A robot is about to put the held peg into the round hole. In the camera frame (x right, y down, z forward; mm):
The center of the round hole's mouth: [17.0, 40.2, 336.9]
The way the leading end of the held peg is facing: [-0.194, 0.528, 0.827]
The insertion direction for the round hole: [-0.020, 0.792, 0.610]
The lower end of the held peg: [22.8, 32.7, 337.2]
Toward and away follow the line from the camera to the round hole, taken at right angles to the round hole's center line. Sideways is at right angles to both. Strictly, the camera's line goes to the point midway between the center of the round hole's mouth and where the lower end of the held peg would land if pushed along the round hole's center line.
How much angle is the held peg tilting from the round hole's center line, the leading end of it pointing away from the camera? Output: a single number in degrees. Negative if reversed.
19

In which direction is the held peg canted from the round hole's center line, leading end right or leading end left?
Left

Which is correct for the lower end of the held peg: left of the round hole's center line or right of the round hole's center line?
Right

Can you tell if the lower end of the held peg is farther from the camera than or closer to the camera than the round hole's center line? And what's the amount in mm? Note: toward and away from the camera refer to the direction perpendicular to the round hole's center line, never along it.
Farther, 5 mm
